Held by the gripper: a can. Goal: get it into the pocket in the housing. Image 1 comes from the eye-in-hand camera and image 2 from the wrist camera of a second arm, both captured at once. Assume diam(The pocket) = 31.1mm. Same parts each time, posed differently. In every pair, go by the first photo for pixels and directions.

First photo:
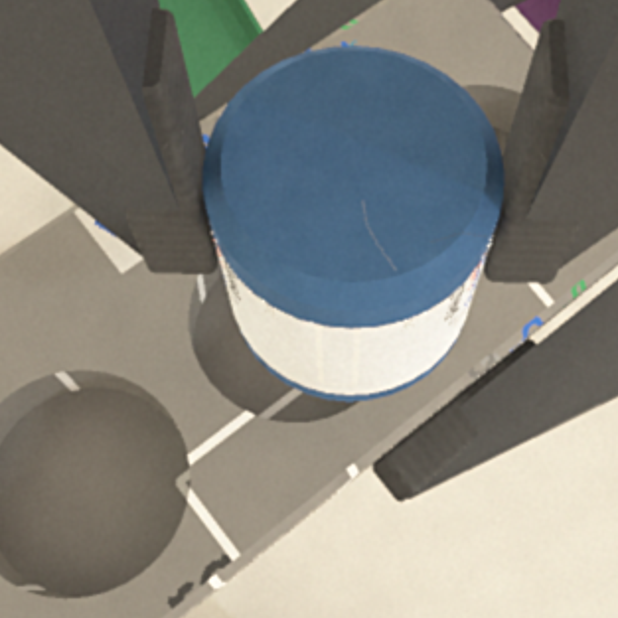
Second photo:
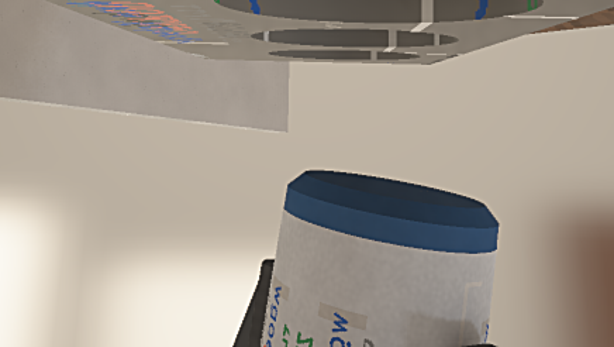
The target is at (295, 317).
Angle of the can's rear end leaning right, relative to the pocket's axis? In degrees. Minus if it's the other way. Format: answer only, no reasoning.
-4.9

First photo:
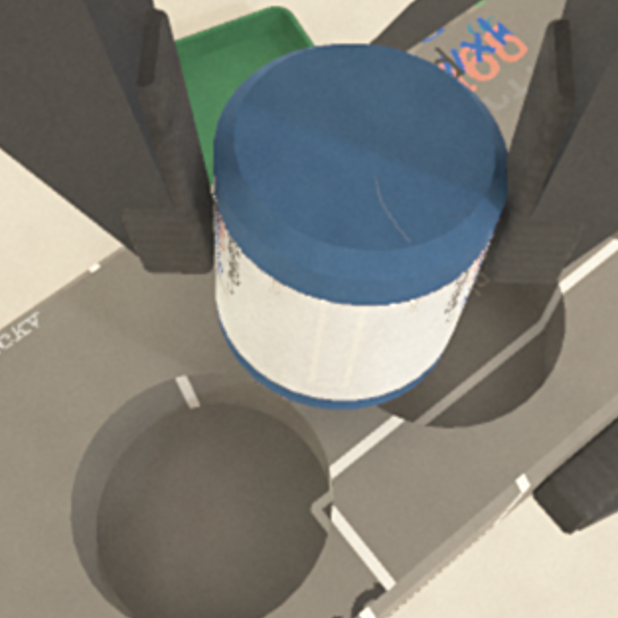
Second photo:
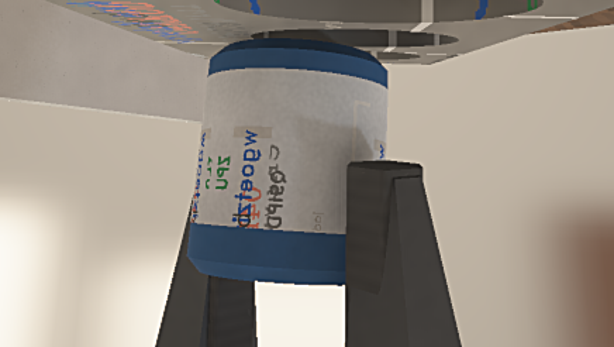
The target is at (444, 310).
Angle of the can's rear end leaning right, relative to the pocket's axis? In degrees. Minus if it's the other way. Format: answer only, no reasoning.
4.3

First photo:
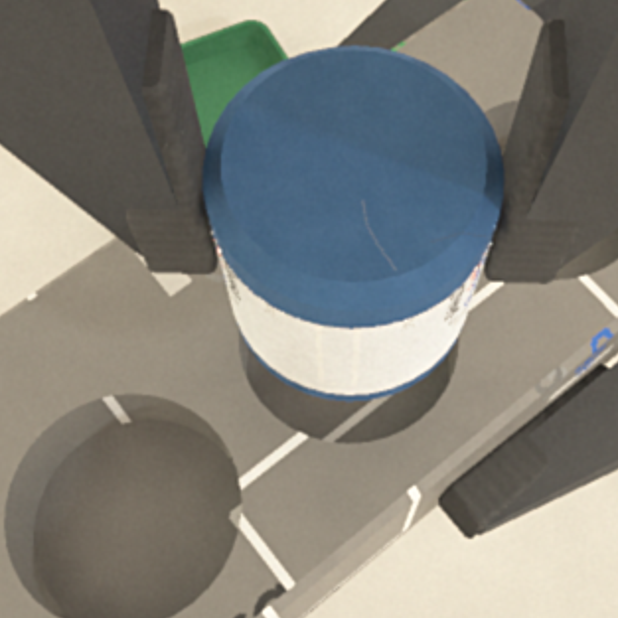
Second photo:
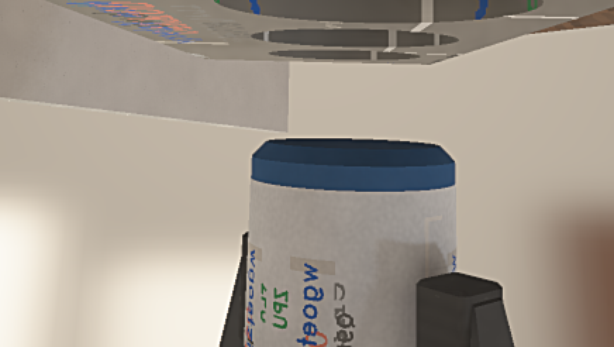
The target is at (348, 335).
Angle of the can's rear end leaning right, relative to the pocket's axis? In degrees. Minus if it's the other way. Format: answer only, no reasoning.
0.0

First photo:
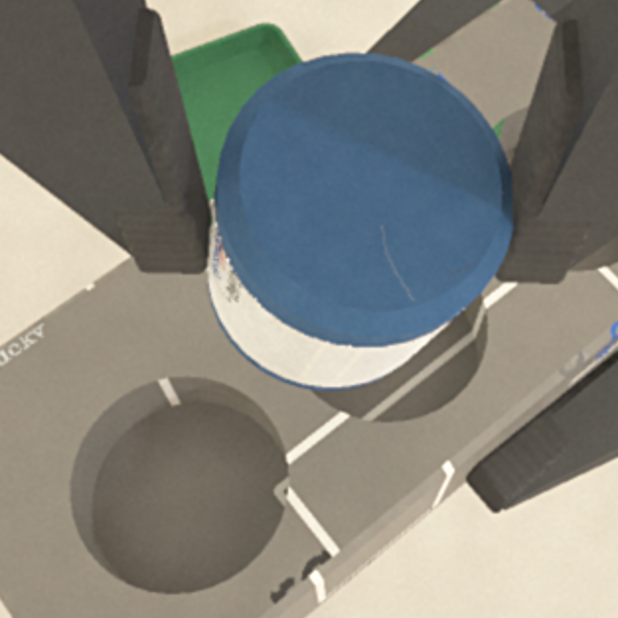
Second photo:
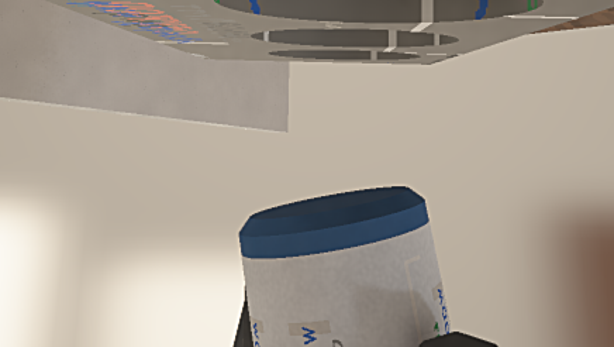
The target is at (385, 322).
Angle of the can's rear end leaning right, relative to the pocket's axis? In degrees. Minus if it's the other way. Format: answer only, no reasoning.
9.5

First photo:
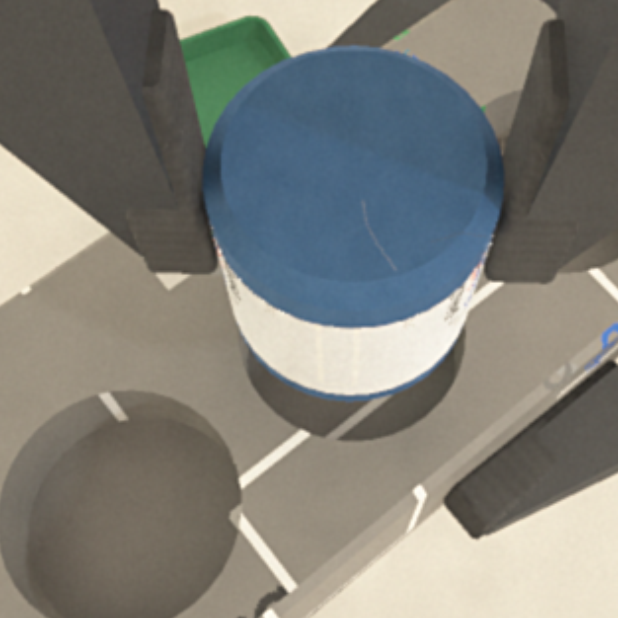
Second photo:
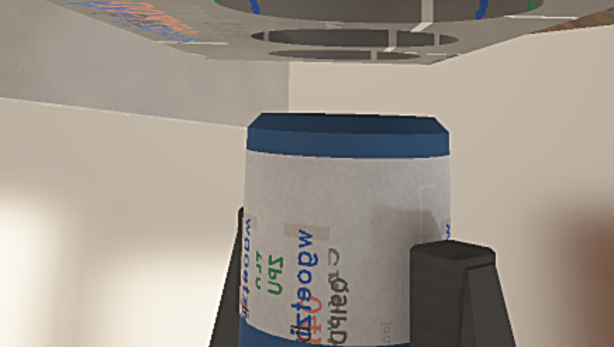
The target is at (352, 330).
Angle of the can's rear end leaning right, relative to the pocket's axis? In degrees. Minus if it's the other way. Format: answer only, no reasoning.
0.0
